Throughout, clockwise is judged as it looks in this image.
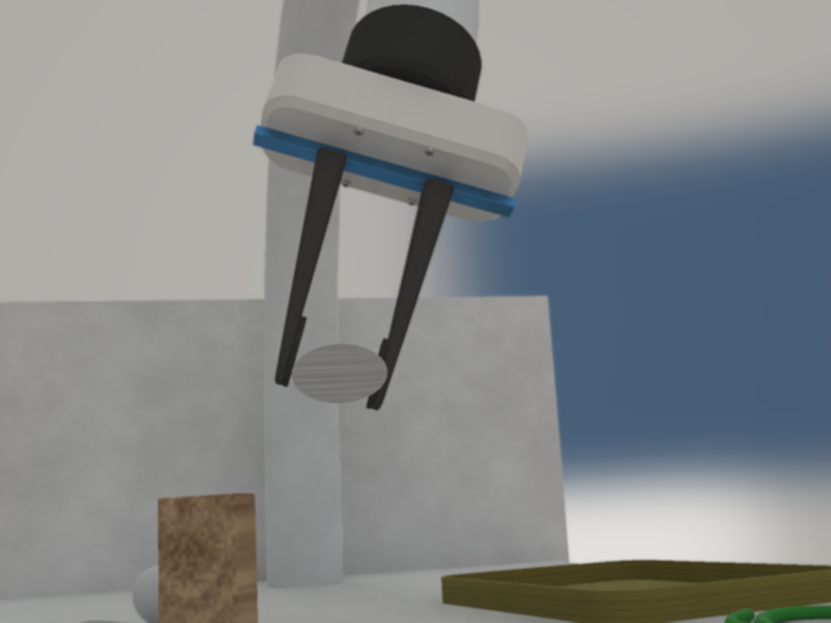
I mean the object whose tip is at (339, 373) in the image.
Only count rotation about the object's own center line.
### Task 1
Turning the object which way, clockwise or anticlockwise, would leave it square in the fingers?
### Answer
clockwise

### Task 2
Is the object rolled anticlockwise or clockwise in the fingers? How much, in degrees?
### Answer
17.1° anticlockwise
